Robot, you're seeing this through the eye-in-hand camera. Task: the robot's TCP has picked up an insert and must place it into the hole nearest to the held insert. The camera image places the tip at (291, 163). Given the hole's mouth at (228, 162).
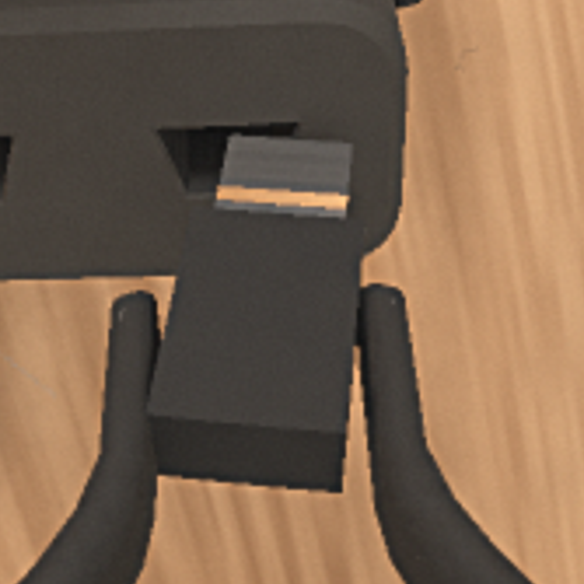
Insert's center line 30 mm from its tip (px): (252, 417)
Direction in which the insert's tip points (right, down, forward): [0.12, -0.66, 0.75]
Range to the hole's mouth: 12.1 cm
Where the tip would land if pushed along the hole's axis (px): (290, 156)
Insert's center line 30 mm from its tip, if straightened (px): (309, 393)
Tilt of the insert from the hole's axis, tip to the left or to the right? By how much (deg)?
Right, 9.0 degrees
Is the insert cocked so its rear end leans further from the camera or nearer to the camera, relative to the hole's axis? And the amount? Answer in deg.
Further, 6.4 degrees
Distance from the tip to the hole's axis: 6 mm
